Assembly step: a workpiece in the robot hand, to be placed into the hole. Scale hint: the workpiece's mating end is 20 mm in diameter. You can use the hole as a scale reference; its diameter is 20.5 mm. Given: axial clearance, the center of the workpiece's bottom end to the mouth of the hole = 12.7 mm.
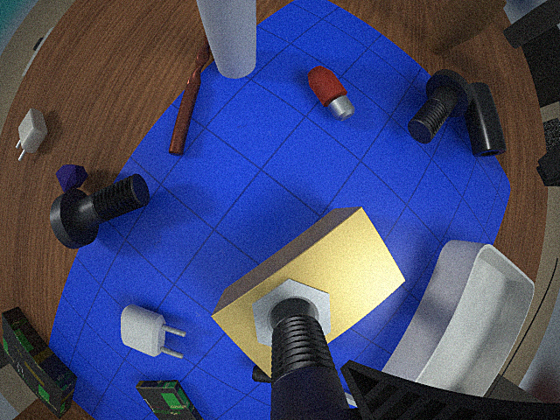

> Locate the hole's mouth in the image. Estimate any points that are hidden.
[293, 319]
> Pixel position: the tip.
[297, 333]
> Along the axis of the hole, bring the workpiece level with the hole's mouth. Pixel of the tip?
[293, 319]
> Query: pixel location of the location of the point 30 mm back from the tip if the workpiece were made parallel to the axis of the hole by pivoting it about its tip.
[312, 383]
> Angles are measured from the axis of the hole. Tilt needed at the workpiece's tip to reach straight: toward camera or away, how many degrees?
Away, 3°
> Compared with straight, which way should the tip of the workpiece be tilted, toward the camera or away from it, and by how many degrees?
Away from the camera, 3°
